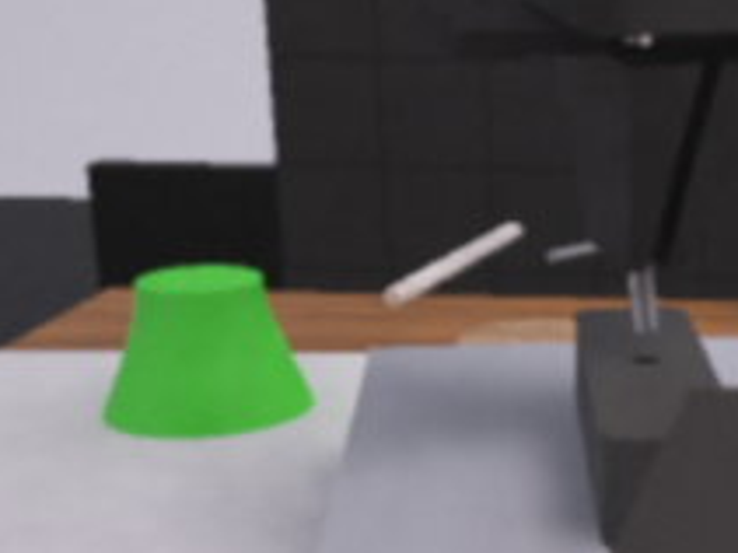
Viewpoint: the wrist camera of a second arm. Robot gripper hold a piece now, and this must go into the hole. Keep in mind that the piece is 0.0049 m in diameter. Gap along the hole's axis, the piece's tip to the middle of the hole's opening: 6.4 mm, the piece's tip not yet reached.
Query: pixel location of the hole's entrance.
(645, 360)
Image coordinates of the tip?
(646, 329)
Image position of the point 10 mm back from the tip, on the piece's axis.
(641, 281)
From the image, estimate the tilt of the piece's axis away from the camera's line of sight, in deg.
83°
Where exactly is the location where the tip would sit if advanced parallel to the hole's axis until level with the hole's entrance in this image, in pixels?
(646, 359)
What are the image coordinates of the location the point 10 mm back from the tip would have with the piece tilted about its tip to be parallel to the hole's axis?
(646, 282)
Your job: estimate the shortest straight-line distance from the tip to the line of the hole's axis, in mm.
0.3 mm
